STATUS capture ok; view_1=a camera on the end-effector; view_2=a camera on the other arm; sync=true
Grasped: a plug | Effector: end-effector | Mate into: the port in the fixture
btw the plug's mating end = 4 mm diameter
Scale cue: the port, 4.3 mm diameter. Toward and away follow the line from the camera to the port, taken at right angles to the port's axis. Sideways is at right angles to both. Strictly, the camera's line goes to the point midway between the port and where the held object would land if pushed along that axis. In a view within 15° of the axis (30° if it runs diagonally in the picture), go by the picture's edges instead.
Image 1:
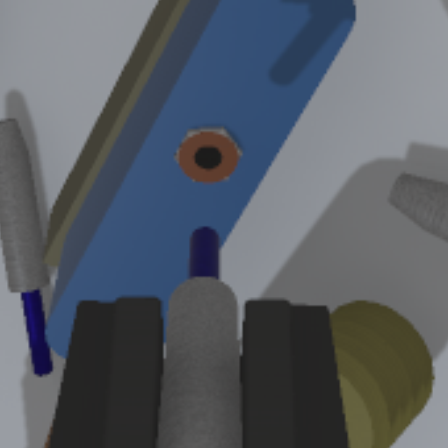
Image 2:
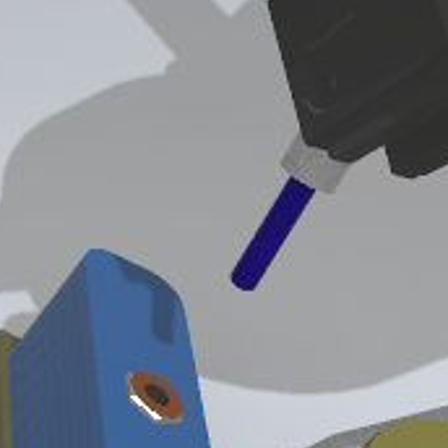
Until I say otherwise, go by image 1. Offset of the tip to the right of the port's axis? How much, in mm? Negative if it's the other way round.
-0.2
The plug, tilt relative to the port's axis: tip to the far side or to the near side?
Far side
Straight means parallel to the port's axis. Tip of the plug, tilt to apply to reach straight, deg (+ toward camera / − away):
10°
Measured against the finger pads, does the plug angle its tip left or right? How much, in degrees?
0°
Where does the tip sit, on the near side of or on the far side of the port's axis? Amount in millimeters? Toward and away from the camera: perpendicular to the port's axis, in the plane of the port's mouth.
1.1 mm to the near side
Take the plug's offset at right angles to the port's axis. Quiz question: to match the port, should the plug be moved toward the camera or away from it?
Away from it
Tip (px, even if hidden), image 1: [205, 238]
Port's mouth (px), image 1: [208, 157]
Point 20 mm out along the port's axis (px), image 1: [206, 237]
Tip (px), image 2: [240, 285]
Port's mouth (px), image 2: [157, 394]
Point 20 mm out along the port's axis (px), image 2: [237, 299]
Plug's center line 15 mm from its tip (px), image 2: [295, 195]
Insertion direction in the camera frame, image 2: [-0.51, 0.67, 0.53]
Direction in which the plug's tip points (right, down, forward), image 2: [-0.44, 0.79, 0.43]
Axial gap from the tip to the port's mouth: 21.7 mm
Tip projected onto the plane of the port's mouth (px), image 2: [152, 388]
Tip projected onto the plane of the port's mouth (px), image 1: [207, 151]
